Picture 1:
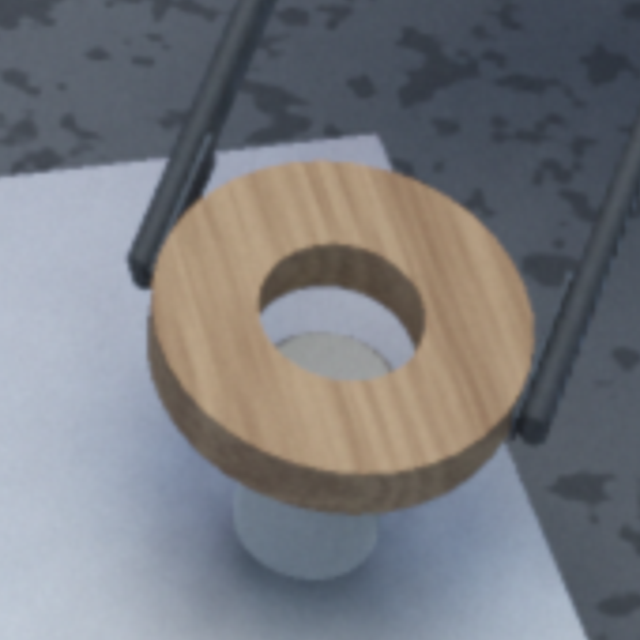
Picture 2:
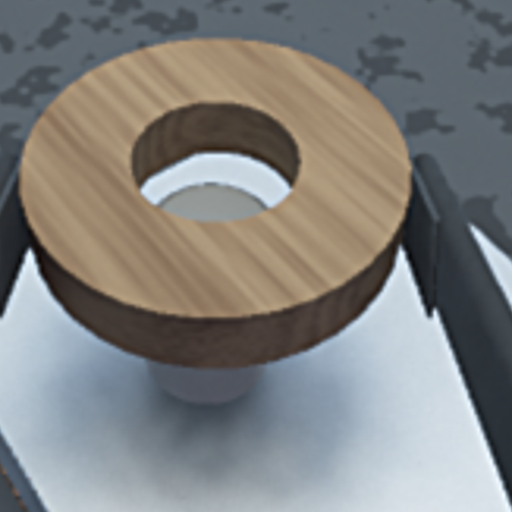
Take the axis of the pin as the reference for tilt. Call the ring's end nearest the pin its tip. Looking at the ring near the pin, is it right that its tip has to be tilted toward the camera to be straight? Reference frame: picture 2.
No
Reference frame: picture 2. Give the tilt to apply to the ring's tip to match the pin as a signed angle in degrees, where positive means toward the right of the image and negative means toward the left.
-2°
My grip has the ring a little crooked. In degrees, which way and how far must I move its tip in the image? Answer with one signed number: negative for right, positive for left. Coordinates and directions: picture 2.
2°
